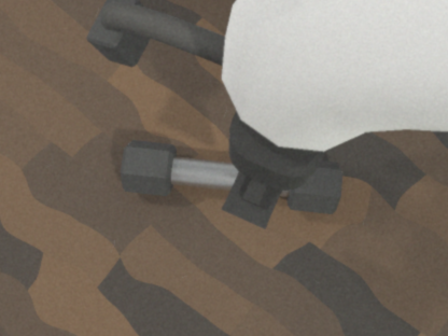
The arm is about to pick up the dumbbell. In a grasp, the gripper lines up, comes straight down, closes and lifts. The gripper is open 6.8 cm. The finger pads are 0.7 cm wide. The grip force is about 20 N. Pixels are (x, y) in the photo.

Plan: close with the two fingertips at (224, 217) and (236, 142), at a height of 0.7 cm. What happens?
It's held firmly, and lifts cleanly.
